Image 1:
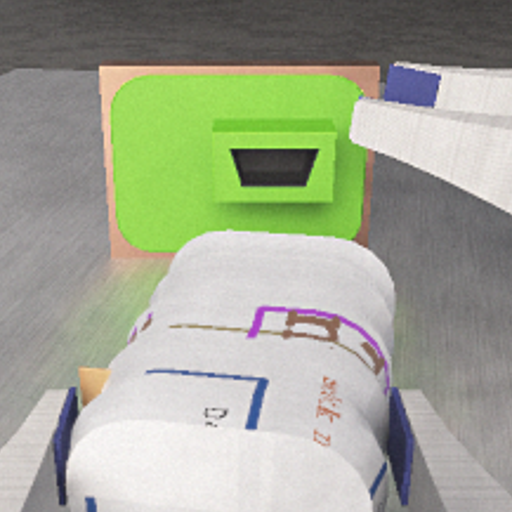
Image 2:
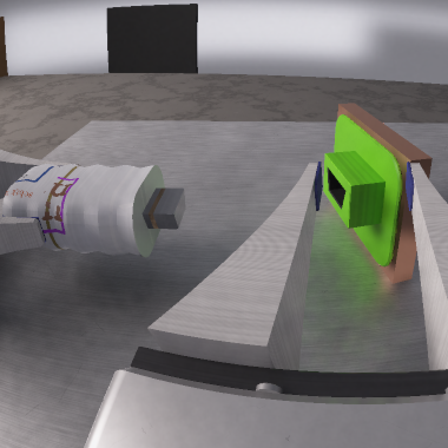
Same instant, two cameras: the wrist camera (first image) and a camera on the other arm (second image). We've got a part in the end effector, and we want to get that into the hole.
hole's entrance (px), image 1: (274, 168)
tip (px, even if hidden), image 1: (286, 273)
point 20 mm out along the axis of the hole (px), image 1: (277, 190)
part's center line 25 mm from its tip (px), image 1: (270, 325)
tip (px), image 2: (180, 209)
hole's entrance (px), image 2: (335, 188)
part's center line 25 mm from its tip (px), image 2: (127, 208)
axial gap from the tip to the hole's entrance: 69.1 mm
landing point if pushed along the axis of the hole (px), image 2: (335, 194)
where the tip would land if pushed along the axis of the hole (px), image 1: (273, 178)
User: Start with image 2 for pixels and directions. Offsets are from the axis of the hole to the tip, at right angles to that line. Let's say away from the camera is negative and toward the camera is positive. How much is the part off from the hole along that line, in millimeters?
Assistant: -1.5 mm
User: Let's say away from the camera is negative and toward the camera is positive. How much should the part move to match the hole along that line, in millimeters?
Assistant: +1.5 mm
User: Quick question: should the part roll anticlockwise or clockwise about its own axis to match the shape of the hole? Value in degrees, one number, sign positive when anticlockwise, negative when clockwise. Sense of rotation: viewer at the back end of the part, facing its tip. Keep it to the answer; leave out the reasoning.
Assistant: 0
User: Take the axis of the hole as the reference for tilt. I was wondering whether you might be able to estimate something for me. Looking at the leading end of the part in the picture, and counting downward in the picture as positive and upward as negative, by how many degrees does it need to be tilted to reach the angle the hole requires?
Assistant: -4°
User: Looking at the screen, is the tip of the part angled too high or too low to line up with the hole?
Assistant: Too low
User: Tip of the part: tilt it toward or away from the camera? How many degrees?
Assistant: Away, 9°
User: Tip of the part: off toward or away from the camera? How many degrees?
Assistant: Toward, 9°
